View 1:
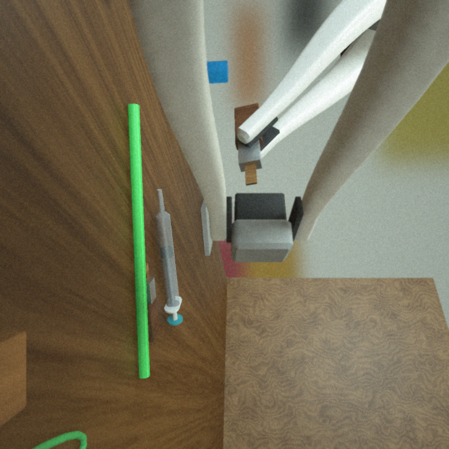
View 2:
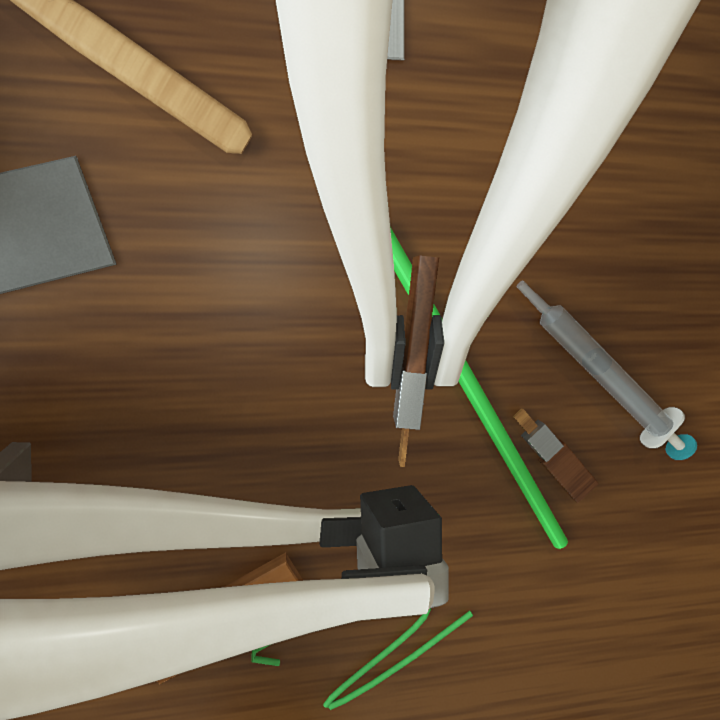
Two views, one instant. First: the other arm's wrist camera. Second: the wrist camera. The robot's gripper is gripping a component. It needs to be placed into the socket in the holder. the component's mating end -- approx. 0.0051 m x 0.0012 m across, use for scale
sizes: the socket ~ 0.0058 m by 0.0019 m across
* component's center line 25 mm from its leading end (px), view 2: (412, 368)
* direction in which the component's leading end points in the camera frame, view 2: [-0.10, 0.98, 0.16]
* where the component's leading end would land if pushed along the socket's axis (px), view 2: (402, 499)
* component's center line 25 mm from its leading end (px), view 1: (249, 144)
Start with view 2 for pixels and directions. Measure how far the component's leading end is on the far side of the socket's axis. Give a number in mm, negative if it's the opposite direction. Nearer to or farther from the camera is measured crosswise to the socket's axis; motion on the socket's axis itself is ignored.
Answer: 3
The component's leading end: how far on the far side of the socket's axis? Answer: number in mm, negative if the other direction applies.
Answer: 3
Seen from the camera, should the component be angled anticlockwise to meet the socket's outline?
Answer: Yes
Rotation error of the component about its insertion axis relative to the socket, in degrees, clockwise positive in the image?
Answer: +15
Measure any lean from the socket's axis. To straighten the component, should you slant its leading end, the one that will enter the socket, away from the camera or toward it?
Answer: away
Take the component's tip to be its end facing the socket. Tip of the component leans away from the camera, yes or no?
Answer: No
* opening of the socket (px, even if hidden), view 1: (257, 202)
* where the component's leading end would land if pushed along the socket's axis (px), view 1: (252, 204)
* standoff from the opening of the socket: 10 mm
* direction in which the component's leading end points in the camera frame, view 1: [0.00, 0.84, -0.55]
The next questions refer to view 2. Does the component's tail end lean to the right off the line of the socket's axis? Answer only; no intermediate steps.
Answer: yes
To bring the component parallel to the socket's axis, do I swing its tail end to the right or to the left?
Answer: left
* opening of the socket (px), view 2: (398, 504)
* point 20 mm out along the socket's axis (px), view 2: (397, 430)
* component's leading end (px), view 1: (251, 184)
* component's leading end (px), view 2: (401, 463)
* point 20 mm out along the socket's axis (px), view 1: (255, 163)
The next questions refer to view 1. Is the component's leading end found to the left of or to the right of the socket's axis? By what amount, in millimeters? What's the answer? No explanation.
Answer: left, 2 mm
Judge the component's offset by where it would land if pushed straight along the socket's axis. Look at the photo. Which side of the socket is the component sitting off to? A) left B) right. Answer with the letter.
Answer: A
